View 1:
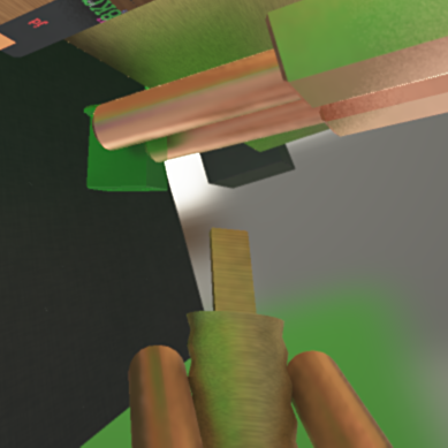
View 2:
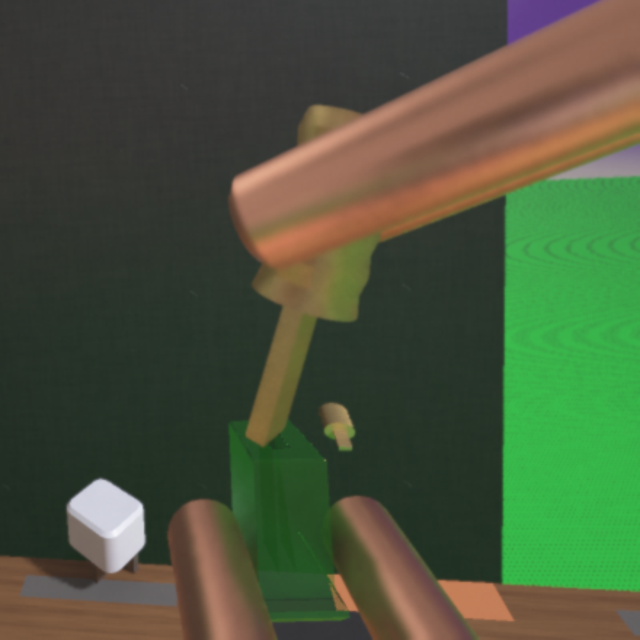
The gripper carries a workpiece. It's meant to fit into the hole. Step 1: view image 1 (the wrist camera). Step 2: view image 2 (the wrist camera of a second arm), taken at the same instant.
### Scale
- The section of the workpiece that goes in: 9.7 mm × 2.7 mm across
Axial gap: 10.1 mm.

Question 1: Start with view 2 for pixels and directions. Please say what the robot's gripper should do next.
Tilt the workpiece's tail end 19° to the left and 3° away from the viewer, pivoting on its tip. Turn it 34° anticlockwise, as seen from its tail end. Move the workpiece 1 mm to the right and 28 mm away from the viewer. Then push it straight in.
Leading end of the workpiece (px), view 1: (228, 230)
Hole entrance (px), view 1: (127, 189)
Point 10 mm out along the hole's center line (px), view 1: (126, 227)
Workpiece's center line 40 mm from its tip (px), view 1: (243, 430)
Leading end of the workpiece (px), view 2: (265, 433)
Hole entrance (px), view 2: (273, 437)
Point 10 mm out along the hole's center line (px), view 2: (270, 381)
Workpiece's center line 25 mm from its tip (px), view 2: (314, 266)
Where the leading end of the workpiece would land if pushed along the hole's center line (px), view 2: (269, 509)
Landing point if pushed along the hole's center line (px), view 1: (226, 190)
